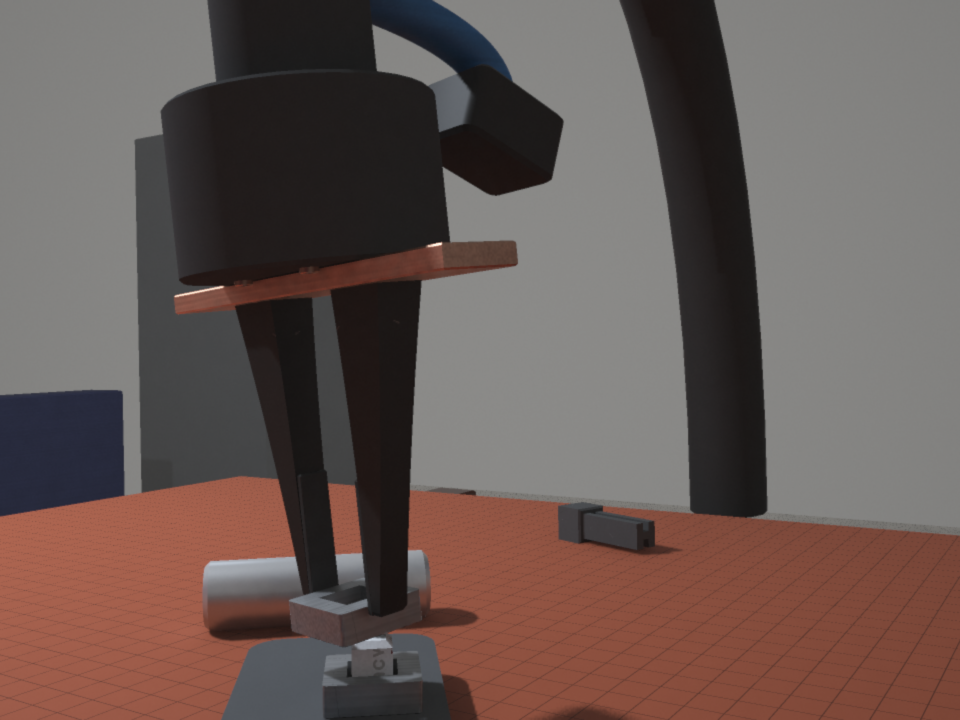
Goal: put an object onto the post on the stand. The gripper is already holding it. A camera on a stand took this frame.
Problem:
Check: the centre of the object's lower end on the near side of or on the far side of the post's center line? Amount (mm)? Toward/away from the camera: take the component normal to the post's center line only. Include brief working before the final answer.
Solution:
Bottom at [356, 625], post at [371, 636]
Gap along the axis ≈ 3.6 mm
Pushed straight on, it lands at [357, 638]
Its miss has a component of 1.5 px to the near side
Scale that way ≈ 1.06 px/mm
Offset = 1.5 / 1.06 = 1.4 mm
Final answer: Near side, 1.4 mm

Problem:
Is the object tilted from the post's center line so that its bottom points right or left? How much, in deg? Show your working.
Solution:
Bottom at [356, 625]
10 mm back along its center line: [353, 590]
If it were straight, that would be at [356, 589]
The difference has a component of 3.1 px left
At about 3.64 px/mm, that's 3.1 / 3.64 = 0.9 mm
Its top leans asin(0.9 / 10) = 5° that way, so its bottom points right
Final answer: Right, 5°

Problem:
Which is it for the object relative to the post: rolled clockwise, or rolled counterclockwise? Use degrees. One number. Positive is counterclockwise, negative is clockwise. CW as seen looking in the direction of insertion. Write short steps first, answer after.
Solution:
Across its bottom, its midline runs from [316, 639] to [395, 613]
Matched to the post, that would run from [308, 632] to [404, 619]
So it's rolled about 36° counterclockwise
Final answer: 36

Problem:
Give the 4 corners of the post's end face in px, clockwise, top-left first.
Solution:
[358, 633], [385, 631], [386, 640], [357, 641]

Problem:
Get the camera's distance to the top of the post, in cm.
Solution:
29.2 cm

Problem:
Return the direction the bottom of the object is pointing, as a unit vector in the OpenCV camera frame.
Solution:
[0.10, 0.99, 0.03]

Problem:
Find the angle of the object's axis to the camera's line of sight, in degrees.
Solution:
74°

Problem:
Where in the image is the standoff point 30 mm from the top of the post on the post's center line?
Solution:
[369, 529]

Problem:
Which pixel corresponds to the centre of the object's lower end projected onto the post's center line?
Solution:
[371, 623]
